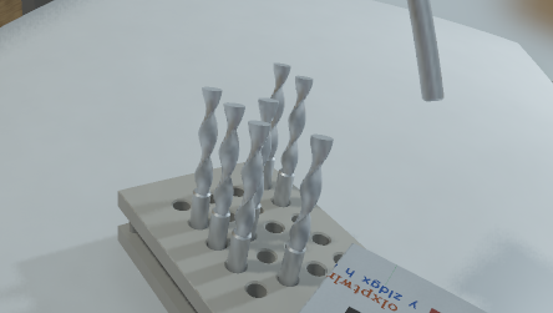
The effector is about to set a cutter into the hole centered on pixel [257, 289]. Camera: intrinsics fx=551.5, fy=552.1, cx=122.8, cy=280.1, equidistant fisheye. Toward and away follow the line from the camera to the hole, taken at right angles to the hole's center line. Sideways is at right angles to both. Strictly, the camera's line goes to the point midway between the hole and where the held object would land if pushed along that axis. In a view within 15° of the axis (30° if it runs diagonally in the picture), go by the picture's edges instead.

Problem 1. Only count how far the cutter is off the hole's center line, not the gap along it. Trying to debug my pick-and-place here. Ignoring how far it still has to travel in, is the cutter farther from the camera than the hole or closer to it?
Farther
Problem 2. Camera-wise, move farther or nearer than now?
Nearer
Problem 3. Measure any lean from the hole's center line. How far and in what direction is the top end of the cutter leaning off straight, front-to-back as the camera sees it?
15.8° away from the camera
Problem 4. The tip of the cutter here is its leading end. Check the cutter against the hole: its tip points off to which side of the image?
Right
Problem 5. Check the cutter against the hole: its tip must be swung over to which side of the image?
Left
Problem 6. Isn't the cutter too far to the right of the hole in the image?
Yes
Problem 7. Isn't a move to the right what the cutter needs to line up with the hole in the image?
No
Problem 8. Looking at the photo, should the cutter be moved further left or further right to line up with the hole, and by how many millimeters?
Further left, 37.4 mm
